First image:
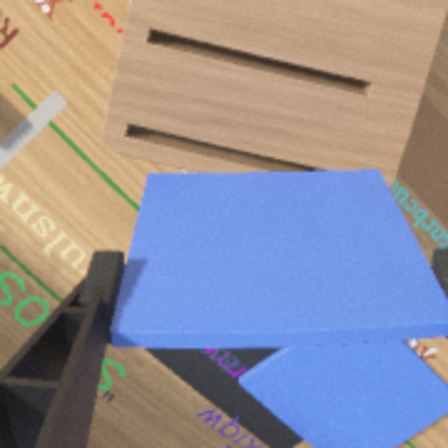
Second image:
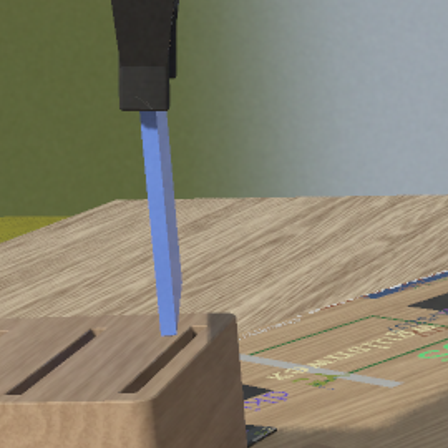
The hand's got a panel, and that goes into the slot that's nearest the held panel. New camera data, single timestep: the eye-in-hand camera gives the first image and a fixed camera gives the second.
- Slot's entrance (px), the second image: (166, 356)
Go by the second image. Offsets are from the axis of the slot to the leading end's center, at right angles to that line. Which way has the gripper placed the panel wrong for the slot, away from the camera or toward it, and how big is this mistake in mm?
Away from the camera, 7.2 mm.
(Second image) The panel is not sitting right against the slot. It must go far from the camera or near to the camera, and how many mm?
Near to the camera, by 7.2 mm.
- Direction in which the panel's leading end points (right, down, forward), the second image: [0.08, 0.97, 0.23]
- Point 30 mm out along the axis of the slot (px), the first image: (236, 201)
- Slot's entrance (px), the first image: (235, 156)
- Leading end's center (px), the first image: (264, 178)
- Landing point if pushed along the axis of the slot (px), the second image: (176, 348)
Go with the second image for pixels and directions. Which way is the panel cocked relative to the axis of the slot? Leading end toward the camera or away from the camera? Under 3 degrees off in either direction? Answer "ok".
ok
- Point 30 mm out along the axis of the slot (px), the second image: (153, 232)
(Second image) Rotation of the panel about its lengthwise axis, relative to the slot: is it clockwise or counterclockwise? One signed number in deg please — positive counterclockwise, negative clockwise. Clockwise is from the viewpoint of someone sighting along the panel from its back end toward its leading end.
14
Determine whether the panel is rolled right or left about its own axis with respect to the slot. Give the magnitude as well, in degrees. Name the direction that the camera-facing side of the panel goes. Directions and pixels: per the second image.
Right, 14 degrees
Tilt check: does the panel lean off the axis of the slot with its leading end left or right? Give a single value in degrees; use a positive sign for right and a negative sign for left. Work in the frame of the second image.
0
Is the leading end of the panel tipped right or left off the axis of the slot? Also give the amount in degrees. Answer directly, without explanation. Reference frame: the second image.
0 degrees
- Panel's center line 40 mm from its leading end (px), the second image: (156, 141)
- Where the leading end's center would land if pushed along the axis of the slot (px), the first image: (262, 164)
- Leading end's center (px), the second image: (172, 307)
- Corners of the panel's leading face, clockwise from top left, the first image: (148, 172), (378, 168), (377, 181), (148, 184)
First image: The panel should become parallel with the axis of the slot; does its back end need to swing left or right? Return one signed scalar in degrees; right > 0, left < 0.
-1
